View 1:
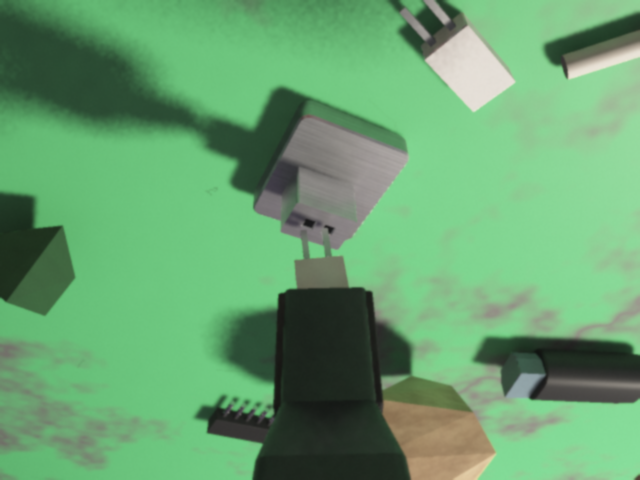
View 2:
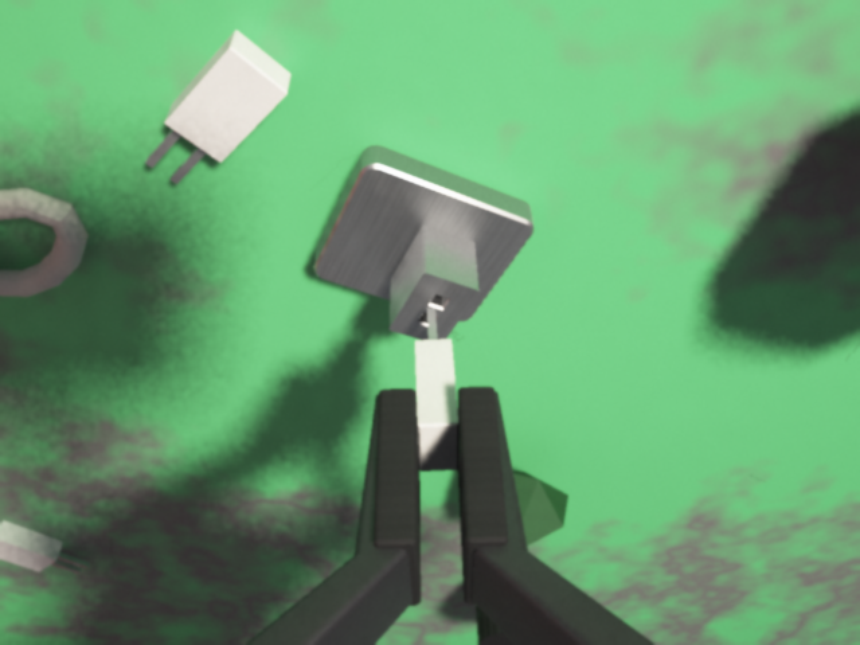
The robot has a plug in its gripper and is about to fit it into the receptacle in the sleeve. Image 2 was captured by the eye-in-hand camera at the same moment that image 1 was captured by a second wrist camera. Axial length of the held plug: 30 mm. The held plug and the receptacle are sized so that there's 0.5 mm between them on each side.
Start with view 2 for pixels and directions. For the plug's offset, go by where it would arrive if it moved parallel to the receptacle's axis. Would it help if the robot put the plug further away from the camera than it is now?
No
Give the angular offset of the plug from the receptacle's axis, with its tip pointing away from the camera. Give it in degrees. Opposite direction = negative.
5
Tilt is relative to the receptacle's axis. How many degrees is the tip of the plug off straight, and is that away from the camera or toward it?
5°, away from the camera
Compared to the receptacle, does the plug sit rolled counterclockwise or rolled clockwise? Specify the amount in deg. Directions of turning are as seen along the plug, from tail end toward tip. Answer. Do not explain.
counterclockwise, 27°
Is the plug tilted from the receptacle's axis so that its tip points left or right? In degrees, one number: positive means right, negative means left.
-1
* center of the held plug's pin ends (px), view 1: (314, 231)
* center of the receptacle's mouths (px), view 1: (318, 227)
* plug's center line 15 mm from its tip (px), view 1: (320, 279)
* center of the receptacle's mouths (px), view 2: (433, 311)
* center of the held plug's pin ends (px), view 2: (431, 321)
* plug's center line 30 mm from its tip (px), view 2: (438, 449)
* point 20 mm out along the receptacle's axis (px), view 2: (435, 397)
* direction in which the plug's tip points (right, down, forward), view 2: [-0.04, -0.65, 0.76]
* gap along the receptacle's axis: 2 mm
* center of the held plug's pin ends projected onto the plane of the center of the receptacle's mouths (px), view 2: (431, 315)
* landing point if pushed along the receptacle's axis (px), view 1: (313, 226)
